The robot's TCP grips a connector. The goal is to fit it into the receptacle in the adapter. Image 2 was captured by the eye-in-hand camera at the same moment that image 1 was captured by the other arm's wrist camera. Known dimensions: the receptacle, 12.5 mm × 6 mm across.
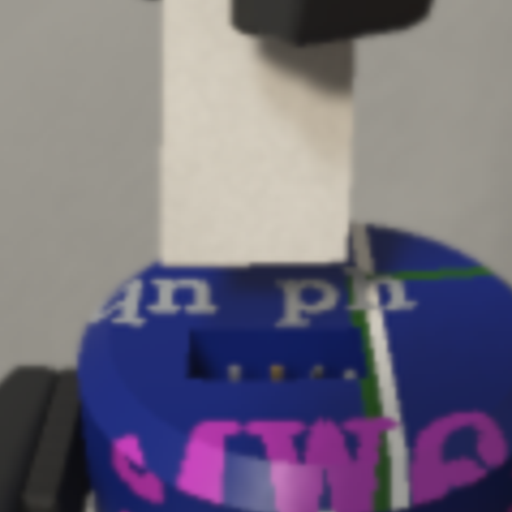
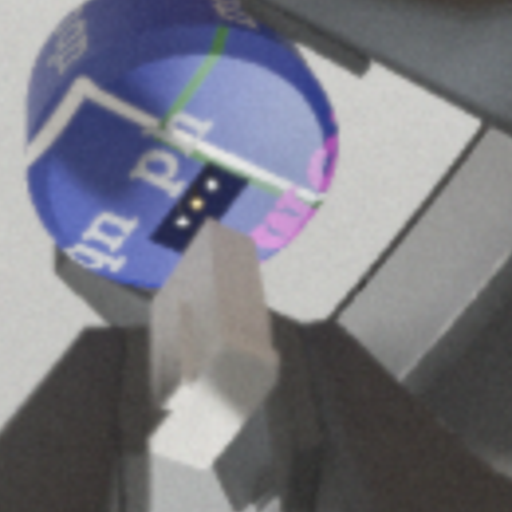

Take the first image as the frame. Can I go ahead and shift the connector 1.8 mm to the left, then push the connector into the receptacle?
Not yet. That move goes the wrong way. Swing the connector's tail end 9° nearer to the camera, pivoting on its tip. Turn it 4° clockwise, as seen from its tail end. Shift the connector 1.8 mm to the right. Then slide it straight in.
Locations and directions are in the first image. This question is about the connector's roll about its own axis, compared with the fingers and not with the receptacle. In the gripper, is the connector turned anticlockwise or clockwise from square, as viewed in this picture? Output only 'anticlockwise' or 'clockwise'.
clockwise
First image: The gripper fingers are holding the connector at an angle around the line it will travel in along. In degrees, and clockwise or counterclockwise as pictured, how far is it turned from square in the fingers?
28 degrees, clockwise
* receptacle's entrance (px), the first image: x=276, y=354
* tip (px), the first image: x=251, y=250
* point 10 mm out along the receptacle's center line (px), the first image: x=277, y=242
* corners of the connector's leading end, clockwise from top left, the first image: x=162, y=235, x=333, y=233, x=346, y=264, x=162, y=267
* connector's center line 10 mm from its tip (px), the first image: x=254, y=114
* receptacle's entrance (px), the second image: x=199, y=210
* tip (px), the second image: x=202, y=269
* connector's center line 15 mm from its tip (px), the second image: x=209, y=350
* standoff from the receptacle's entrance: 9.3 mm
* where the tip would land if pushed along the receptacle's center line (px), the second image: x=189, y=221
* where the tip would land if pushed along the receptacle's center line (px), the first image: x=251, y=353
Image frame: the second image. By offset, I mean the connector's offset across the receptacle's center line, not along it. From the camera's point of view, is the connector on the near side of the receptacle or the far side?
The far side.
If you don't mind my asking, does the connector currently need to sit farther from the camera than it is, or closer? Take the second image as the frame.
closer
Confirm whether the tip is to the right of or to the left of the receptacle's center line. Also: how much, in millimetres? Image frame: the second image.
left, 1.3 mm
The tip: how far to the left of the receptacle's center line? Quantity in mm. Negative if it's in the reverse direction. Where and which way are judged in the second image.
1.3
